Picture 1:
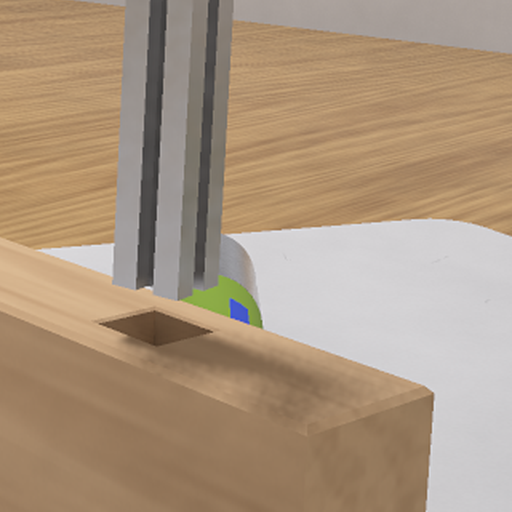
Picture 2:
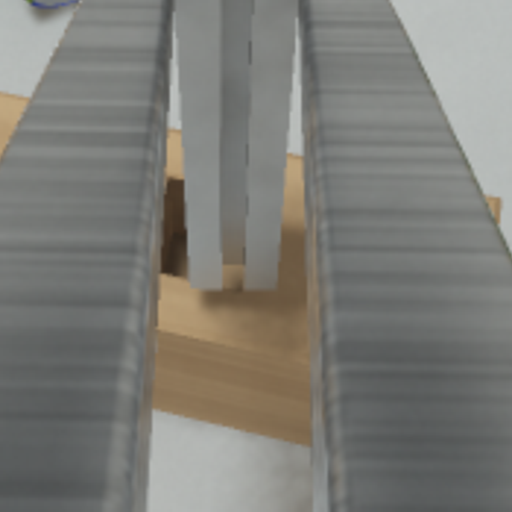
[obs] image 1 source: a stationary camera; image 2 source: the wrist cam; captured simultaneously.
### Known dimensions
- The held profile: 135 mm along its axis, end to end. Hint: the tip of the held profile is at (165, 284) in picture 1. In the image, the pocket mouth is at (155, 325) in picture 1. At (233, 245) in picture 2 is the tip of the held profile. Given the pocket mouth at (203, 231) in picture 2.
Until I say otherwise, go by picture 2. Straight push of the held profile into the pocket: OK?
No. Turn the held profile 11° clockwise, as seen from its upper end. Move the held profile 3.6 mm left and 4.2 mm to the far side. Then slide it straight in.
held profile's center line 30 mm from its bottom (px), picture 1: (176, 58)
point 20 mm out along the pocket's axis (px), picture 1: (163, 180)
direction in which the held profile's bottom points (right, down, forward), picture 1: [-0.04, 0.99, 0.11]
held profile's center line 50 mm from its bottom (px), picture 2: (235, 57)
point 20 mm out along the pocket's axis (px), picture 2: (201, 168)
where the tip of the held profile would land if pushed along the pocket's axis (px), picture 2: (233, 266)
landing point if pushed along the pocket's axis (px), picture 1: (162, 339)
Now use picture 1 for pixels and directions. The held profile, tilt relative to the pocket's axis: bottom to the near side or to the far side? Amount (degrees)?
0°
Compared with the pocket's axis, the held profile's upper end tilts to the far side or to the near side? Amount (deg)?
0°
